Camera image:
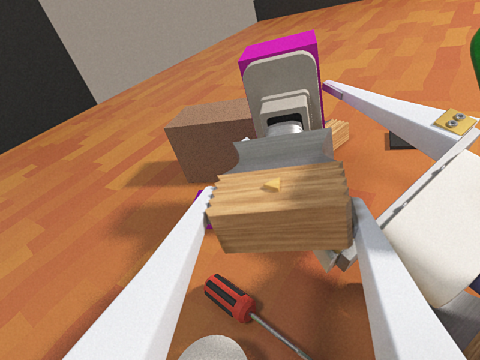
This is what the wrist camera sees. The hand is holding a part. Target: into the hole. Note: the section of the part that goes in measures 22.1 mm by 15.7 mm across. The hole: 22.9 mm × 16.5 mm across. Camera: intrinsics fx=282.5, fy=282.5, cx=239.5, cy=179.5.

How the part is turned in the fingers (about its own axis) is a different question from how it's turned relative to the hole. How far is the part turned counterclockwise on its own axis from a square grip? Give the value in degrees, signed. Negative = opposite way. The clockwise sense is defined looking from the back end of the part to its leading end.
13

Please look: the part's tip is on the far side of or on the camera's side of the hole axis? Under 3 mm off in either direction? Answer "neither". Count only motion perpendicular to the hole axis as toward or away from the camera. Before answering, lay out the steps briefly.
Leading end at [285, 127], hole at [285, 126]
Gap along the axis ≈ 9.6 mm
Pushed straight in, it lands at [285, 121]
Its miss has a component of 5.8 px towards the camera
Scale that way ≈ 1.33 px/mm
Offset = 5.8 / 1.33 = 4.4 mm
So: camera's side

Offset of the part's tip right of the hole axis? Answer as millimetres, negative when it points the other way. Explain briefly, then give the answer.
Leading end at [285, 127], hole at [285, 126]
Gap along the axis ≈ 9.6 mm
Pushed straight in, it lands at [285, 121]
Its miss has a component of 0.2 px right
Scale that way ≈ 1.47 px/mm
Offset = 0.2 / 1.47 = 0.1 mm
So: 0.1

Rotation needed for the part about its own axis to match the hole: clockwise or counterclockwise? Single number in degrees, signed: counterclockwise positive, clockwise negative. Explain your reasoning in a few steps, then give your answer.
Across its leading end, its midline runs from [276, 128] to [294, 126]
Matched to the hole, that would run from [276, 128] to [294, 126]
So it's rolled about 0°
So: 0

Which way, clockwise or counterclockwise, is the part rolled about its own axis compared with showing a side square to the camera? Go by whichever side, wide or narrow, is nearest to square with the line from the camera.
counterclockwise

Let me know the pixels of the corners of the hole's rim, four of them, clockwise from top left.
[266, 118], [300, 113], [303, 134], [271, 139]

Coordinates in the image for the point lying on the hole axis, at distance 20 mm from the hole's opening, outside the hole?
[284, 141]

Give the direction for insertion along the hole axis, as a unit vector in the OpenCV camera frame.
[0.16, -0.60, 0.78]

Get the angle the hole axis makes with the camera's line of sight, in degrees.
27 degrees

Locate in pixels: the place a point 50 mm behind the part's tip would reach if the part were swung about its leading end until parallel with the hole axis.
[282, 171]
